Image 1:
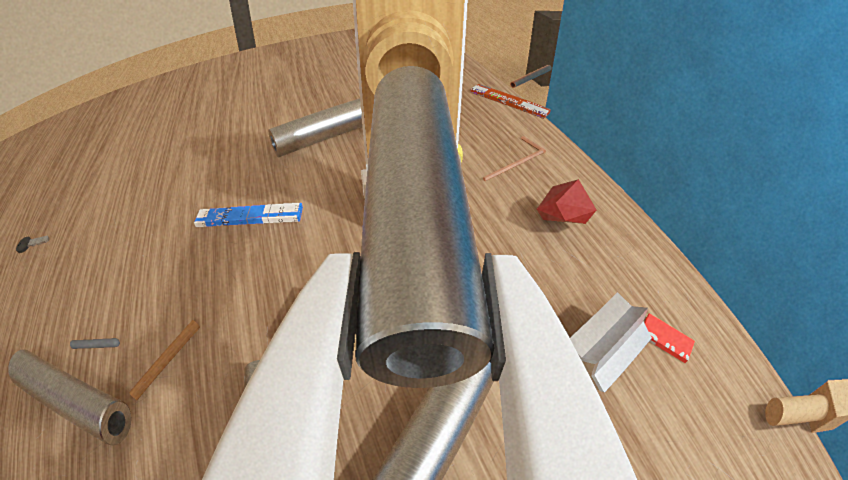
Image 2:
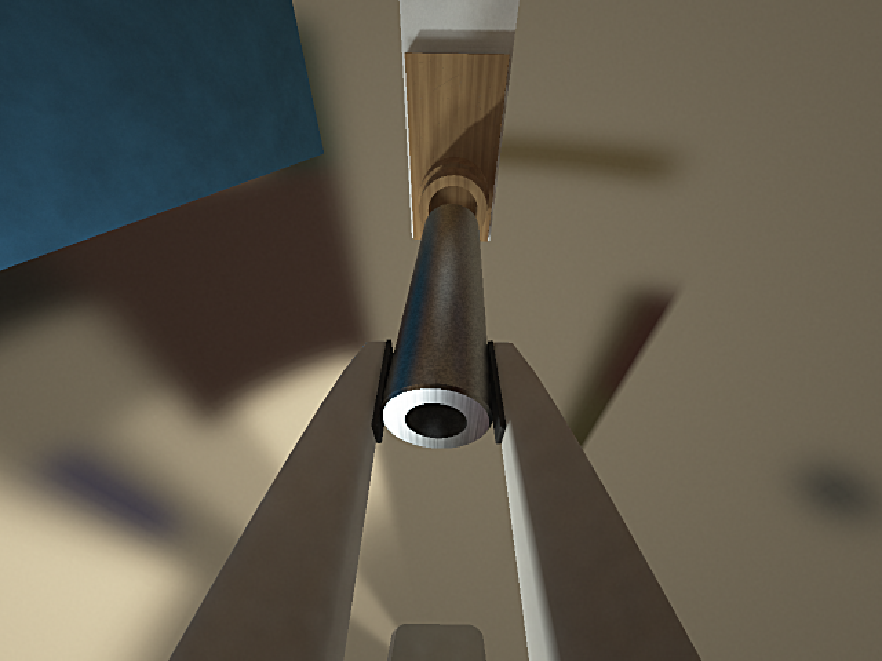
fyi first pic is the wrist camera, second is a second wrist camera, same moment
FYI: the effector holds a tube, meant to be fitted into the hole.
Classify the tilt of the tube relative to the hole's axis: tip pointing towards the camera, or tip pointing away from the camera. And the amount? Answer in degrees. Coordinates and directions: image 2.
0°

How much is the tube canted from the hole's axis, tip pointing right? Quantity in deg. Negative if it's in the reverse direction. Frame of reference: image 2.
0
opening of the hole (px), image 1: [409, 72]
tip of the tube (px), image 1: [410, 98]
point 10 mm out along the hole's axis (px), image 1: [409, 81]
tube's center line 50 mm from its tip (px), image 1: [414, 177]
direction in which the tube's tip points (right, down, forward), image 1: [-0.05, -0.73, 0.69]
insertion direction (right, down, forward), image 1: [-0.05, -0.73, 0.69]
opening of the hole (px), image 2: [452, 211]
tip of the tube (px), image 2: [451, 231]
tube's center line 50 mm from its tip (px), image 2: [446, 288]
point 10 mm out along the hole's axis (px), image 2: [452, 218]
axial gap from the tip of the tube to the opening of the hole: 25.8 mm
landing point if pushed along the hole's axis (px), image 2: [452, 211]
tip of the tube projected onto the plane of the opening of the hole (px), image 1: [409, 72]
